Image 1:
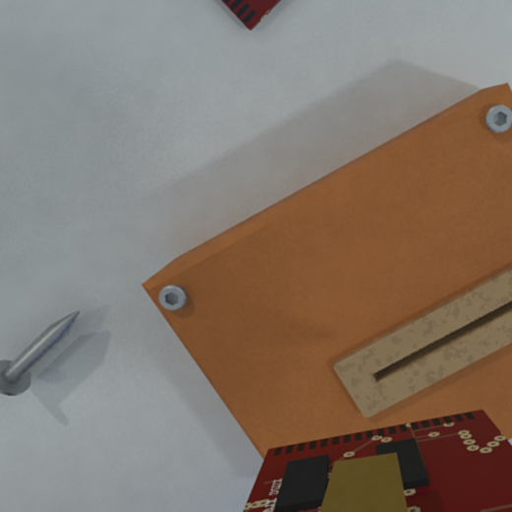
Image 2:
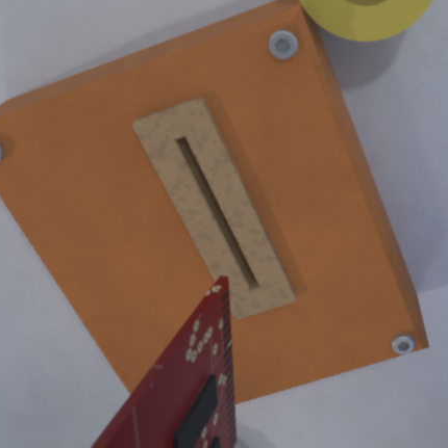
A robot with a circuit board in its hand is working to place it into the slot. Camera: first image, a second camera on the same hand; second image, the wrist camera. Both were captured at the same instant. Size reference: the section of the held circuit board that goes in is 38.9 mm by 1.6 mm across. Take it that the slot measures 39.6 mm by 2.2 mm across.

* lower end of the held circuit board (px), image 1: (377, 432)
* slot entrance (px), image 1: (451, 338)
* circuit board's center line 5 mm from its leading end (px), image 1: (379, 443)
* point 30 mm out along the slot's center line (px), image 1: (484, 413)
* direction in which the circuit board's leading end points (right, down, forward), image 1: [-0.08, 0.03, 1.00]
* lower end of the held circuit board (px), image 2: (229, 362)
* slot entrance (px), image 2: (219, 218)
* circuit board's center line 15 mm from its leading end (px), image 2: (195, 420)
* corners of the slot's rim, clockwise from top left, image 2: (175, 140), (184, 137), (259, 287), (250, 290)
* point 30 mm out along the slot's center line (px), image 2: (191, 304)
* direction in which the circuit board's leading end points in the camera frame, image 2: [0.21, -0.33, 0.92]
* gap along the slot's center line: 24 mm
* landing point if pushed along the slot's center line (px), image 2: (244, 288)
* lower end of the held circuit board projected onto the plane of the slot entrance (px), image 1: (373, 369)
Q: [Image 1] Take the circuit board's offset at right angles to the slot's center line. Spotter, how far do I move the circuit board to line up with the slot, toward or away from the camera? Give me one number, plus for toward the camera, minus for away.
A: +3 mm
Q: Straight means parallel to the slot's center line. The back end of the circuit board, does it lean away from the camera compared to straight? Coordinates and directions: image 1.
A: No
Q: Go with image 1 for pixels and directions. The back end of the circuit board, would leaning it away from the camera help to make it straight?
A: Yes
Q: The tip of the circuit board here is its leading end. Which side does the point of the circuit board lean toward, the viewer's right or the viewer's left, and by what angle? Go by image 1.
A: The viewer's left, 4°
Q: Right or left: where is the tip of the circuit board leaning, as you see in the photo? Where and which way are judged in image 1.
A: left
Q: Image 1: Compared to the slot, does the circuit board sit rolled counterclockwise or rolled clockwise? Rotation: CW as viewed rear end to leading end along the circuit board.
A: clockwise
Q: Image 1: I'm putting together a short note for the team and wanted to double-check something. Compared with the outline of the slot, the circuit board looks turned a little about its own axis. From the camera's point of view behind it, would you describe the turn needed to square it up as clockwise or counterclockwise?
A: Counterclockwise
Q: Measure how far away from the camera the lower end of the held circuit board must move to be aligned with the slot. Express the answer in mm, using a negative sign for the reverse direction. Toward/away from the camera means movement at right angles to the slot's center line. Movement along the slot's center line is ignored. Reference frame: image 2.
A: -17
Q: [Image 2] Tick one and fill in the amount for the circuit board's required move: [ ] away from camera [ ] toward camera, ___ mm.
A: Toward camera, 17 mm
